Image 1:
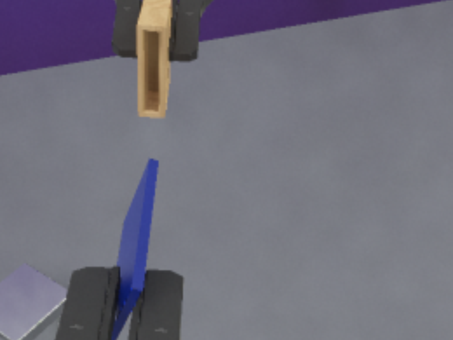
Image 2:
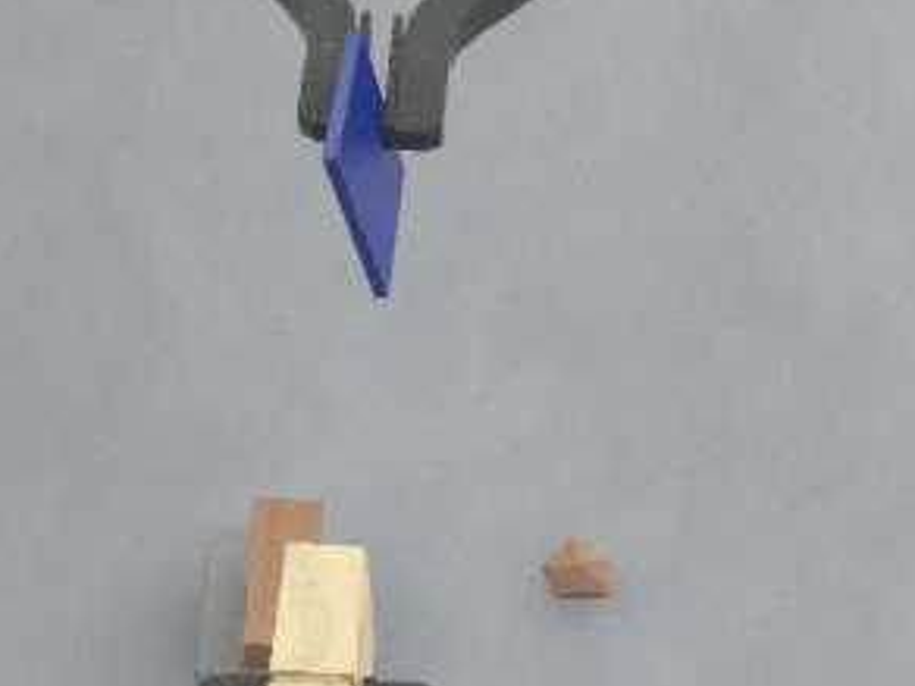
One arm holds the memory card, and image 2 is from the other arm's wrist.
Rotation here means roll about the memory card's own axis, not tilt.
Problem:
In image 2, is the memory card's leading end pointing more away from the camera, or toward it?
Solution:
Toward
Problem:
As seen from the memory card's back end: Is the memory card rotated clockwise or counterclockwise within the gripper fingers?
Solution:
Clockwise
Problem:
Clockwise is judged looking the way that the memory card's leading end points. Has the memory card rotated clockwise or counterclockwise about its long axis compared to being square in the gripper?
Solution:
Clockwise
